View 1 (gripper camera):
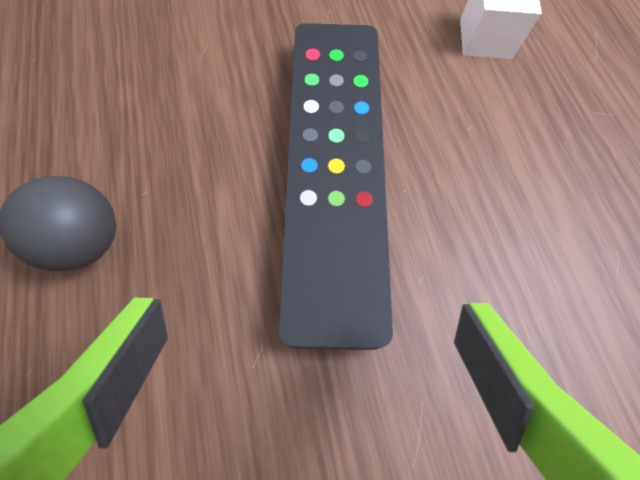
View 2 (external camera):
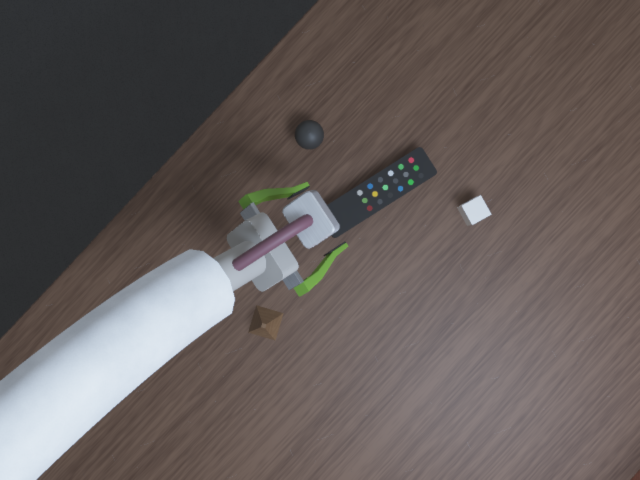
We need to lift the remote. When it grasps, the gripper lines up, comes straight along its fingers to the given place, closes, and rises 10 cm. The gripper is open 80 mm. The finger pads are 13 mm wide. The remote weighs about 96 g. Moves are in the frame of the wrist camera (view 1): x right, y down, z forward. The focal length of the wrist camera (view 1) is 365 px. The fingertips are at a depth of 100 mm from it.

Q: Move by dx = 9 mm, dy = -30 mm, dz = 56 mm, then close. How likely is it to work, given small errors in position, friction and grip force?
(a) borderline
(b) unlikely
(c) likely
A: c
